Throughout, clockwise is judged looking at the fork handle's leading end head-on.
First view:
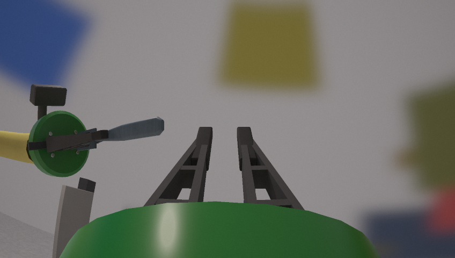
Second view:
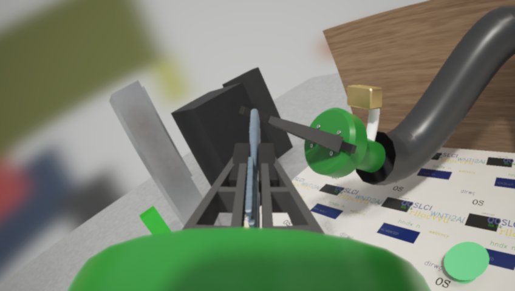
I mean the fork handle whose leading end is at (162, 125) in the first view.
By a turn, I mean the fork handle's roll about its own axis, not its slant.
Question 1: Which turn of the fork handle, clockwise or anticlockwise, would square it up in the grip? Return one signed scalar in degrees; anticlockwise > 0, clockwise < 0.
9
